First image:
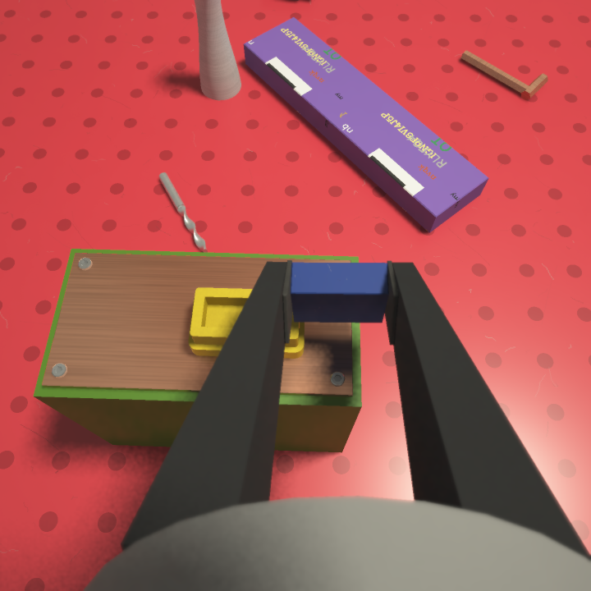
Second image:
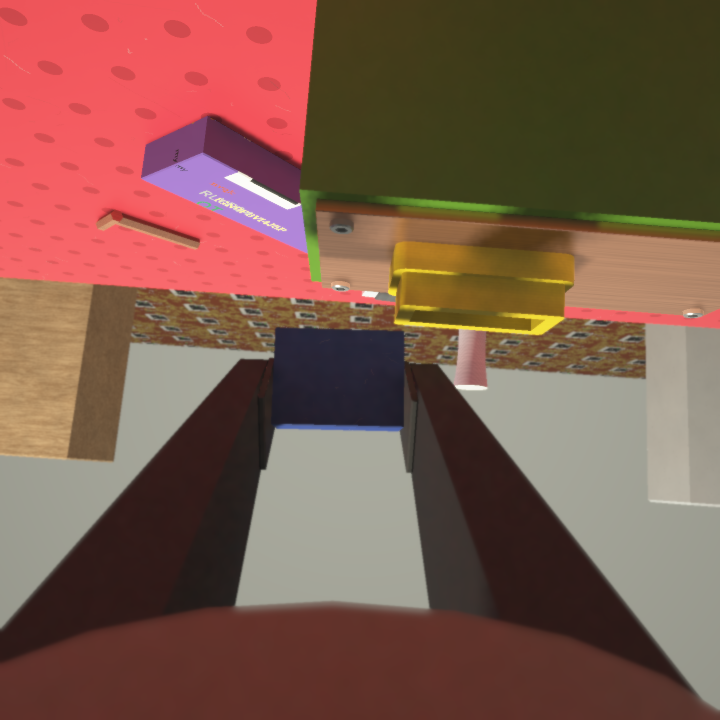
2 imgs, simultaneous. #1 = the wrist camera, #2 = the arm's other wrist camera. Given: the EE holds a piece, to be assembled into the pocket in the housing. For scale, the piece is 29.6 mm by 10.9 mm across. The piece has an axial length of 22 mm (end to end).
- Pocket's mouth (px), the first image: (245, 312)
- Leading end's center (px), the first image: (337, 308)
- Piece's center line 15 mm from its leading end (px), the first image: (338, 288)
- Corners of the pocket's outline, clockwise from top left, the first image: (204, 296), (289, 299), (288, 329), (201, 326)
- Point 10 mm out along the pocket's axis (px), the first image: (243, 300)
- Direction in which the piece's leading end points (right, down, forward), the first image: [0.05, 0.45, 0.89]
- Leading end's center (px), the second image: (340, 333)
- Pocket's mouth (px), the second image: (475, 320)
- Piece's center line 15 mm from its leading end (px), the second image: (338, 396)
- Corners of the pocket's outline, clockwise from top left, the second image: (414, 309), (545, 319), (530, 330), (409, 321)
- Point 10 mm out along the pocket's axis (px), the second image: (473, 361)
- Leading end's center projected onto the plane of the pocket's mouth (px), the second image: (341, 310)
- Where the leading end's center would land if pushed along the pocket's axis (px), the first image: (336, 315)
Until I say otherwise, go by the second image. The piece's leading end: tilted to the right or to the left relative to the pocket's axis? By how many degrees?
Left, 3°
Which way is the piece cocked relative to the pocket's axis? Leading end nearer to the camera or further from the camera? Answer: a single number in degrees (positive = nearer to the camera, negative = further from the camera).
0
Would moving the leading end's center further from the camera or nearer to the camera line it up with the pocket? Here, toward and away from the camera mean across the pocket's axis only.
Further
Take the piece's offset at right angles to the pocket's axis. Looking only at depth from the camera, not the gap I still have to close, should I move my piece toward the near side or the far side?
Toward the far side.
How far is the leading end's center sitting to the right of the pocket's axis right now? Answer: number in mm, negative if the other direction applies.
-31.9
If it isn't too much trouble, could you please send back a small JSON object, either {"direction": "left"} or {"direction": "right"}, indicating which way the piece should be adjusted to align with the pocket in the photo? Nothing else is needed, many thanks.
{"direction": "right"}
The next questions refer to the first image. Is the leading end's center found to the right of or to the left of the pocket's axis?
Right
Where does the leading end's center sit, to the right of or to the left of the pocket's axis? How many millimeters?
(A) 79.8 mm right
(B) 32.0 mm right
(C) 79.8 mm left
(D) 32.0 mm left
B
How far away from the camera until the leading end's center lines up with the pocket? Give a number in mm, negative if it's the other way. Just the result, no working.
1.7
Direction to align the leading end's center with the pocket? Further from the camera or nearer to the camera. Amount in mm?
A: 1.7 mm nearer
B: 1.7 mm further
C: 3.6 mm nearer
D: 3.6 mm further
B
